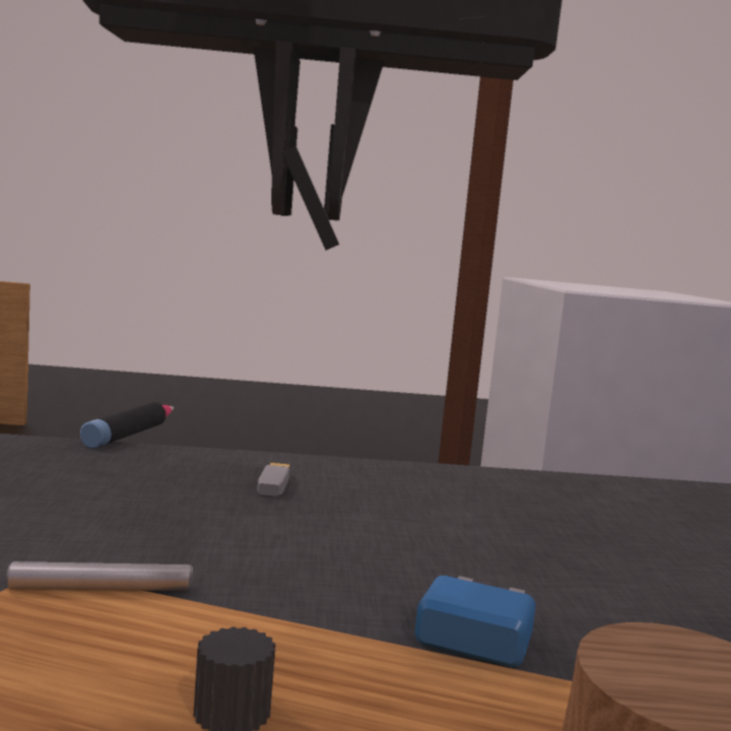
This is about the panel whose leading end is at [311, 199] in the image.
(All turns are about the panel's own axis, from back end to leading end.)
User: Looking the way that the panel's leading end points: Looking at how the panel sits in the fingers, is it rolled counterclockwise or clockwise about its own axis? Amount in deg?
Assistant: 29° clockwise
